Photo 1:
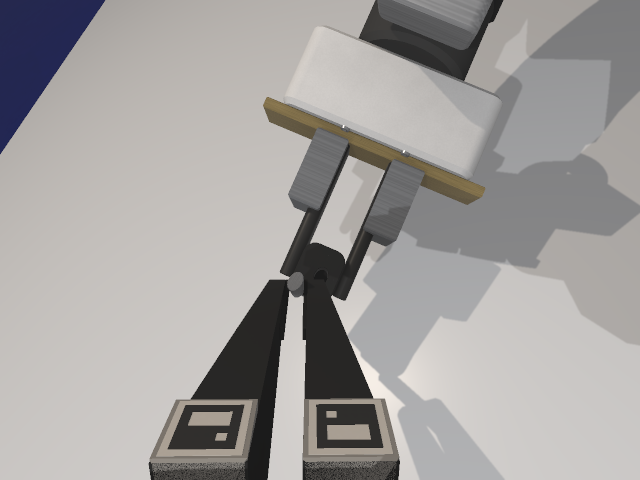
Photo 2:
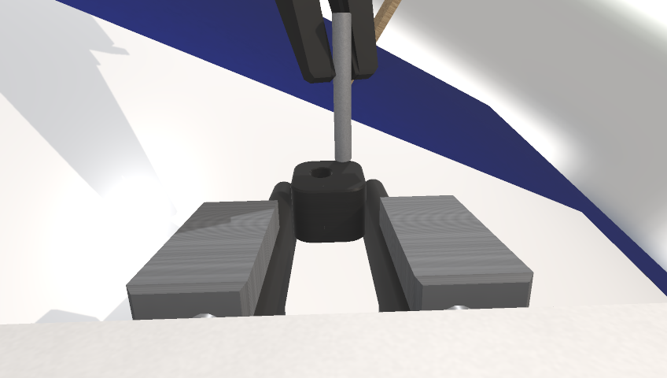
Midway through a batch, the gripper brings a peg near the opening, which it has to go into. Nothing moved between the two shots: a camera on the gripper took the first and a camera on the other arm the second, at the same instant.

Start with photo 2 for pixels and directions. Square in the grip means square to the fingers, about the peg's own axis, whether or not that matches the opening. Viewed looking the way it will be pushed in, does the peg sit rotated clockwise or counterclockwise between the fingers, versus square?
clockwise
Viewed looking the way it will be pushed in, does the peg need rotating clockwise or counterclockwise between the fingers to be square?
counterclockwise
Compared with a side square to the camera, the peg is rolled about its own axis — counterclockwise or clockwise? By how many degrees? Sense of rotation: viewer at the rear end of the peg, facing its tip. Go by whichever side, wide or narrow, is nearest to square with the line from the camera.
clockwise, 5°
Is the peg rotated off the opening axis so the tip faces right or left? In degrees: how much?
0°
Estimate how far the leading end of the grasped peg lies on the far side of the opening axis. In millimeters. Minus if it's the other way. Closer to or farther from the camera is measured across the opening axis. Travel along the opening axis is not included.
10.9
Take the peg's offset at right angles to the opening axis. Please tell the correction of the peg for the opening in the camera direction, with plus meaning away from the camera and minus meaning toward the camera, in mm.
-10.9 mm
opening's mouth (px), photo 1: (321, 276)
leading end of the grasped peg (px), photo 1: (298, 289)
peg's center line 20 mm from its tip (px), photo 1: (297, 286)
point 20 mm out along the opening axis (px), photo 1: (321, 271)
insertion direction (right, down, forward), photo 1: [-0.02, 0.17, 0.99]
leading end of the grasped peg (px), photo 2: (343, 158)
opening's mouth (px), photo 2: (321, 172)
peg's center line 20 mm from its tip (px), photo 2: (342, 100)
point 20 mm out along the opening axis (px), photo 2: (318, 109)
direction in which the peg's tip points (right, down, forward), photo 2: [0.02, 0.92, 0.39]
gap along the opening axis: 0.7 mm
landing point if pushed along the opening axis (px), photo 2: (343, 160)
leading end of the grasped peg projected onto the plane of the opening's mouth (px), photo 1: (298, 290)
